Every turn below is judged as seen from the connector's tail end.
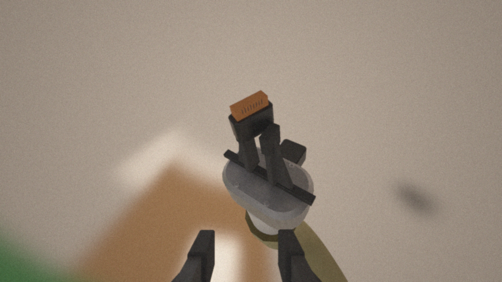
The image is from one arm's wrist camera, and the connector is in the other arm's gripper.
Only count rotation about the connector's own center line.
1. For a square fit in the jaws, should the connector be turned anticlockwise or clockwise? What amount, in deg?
Clockwise, 23°
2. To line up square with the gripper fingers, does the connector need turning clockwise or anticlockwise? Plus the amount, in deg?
Clockwise, 23°
